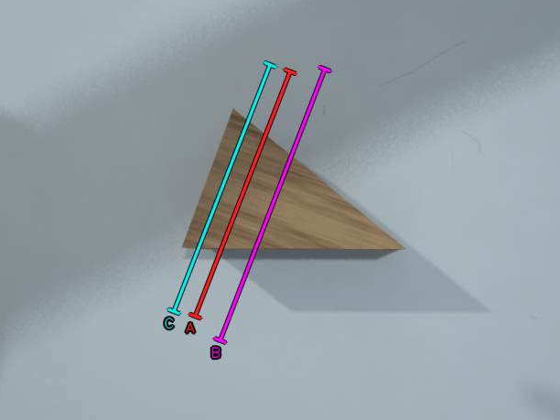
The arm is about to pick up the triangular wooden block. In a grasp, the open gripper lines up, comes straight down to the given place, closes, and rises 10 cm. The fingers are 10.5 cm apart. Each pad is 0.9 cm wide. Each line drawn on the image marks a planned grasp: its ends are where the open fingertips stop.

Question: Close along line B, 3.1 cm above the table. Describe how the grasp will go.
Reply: It's held firmly, and lifts cleanly.
